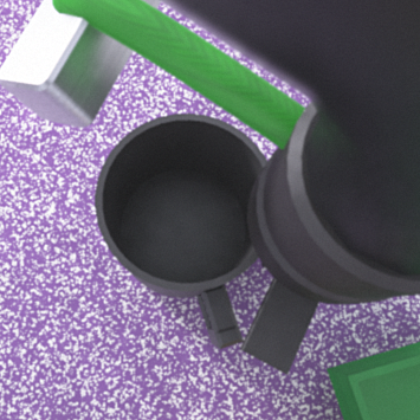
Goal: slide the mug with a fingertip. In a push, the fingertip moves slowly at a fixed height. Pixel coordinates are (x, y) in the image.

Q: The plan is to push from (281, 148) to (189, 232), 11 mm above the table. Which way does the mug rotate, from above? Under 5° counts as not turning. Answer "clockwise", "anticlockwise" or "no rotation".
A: no rotation
